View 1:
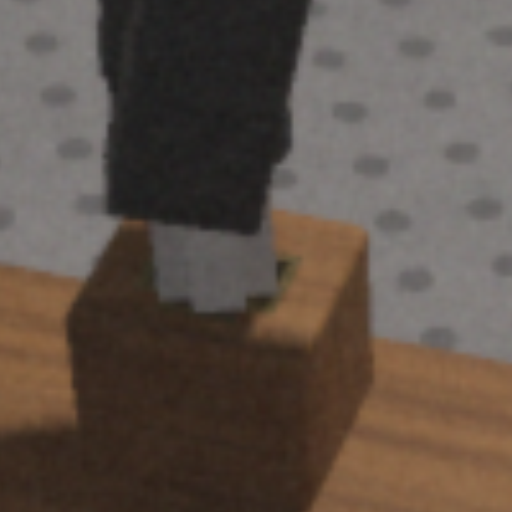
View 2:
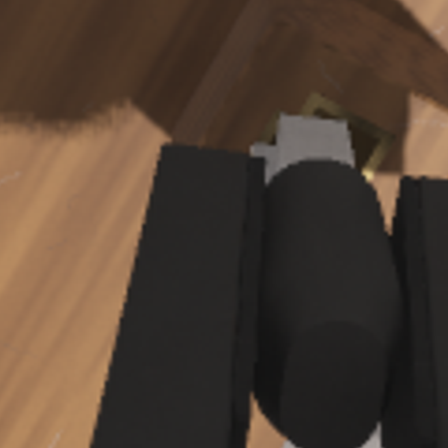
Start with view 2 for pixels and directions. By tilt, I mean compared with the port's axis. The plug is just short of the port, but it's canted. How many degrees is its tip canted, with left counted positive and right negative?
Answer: +2°
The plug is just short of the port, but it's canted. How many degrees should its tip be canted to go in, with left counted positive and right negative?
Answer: -2°
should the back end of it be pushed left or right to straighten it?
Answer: left
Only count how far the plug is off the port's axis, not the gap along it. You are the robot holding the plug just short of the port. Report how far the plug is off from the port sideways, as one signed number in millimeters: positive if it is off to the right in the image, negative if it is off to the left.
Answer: -1 mm
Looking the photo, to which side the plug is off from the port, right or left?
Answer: Left
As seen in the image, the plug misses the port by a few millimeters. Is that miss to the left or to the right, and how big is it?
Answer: To the left, 1 mm
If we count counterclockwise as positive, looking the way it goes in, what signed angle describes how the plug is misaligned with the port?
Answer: 22°
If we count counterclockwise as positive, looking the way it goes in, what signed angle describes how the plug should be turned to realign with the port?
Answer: -22°
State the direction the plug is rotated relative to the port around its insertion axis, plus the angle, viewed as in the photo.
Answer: counterclockwise, 22°
